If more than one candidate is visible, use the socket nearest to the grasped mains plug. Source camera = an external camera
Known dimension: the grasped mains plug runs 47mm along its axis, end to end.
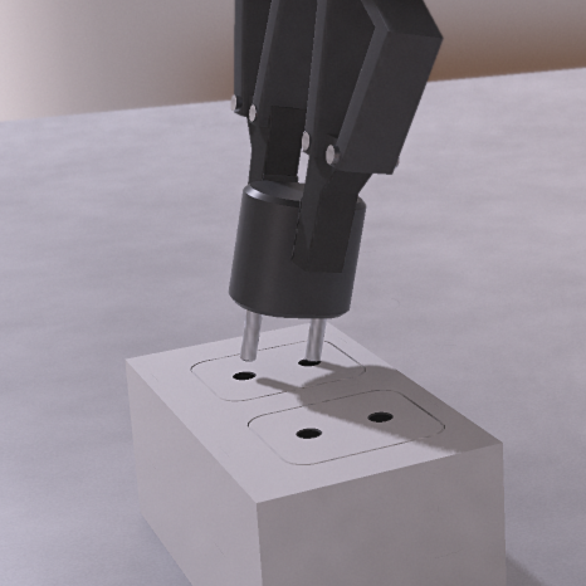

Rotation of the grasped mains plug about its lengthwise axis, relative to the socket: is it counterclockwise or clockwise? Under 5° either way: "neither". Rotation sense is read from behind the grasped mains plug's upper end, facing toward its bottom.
neither

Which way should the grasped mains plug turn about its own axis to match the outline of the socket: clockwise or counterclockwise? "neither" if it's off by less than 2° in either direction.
neither

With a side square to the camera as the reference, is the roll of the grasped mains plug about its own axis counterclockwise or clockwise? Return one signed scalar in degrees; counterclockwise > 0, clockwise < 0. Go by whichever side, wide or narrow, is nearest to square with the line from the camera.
24.7

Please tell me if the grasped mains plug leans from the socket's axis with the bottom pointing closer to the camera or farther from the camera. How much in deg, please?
closer, 1.8°

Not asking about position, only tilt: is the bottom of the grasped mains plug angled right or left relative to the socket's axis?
left

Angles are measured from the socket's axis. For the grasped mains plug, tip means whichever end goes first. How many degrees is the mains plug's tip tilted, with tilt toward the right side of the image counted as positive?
-12.1°

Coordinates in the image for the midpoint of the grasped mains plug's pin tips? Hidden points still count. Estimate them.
(280, 359)

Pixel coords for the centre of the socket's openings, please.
(277, 369)

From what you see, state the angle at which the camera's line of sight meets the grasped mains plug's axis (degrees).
71.9°

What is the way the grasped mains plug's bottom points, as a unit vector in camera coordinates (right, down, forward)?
[-0.15, 0.96, 0.22]

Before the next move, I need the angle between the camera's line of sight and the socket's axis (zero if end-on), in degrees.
69.3°

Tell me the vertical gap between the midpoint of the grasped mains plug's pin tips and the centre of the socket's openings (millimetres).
2 mm

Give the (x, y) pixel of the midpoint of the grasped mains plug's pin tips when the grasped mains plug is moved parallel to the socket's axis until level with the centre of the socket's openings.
(280, 368)
